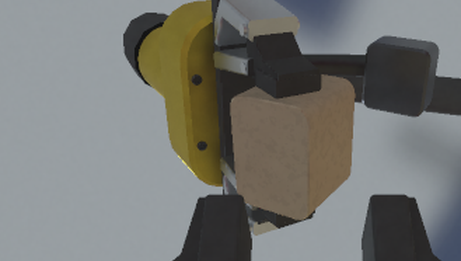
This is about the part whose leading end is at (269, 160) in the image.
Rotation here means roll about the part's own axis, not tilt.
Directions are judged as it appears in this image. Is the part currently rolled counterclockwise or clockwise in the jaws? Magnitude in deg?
1.5° counterclockwise
